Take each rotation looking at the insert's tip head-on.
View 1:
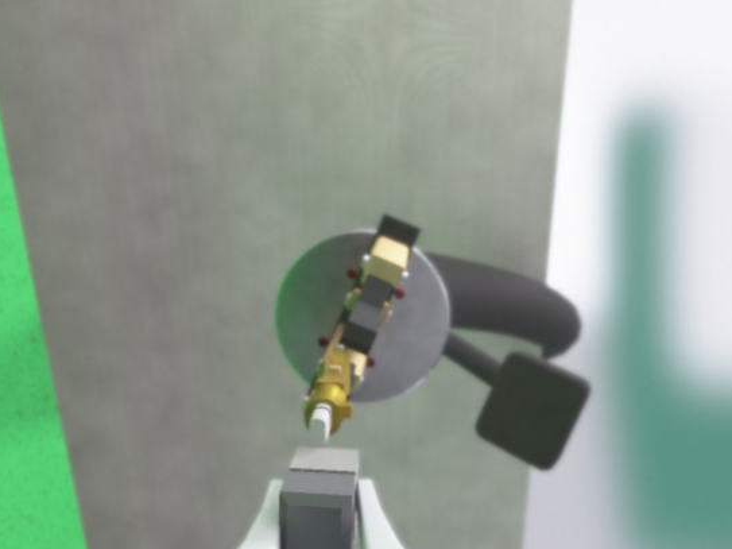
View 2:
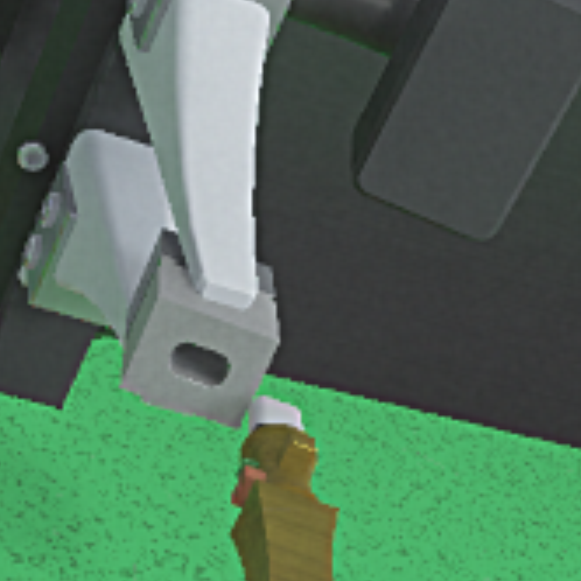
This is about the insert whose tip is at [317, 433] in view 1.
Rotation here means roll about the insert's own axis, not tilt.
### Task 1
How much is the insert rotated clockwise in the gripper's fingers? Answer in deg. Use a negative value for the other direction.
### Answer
-22
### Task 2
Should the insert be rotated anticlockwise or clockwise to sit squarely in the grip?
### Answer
Clockwise
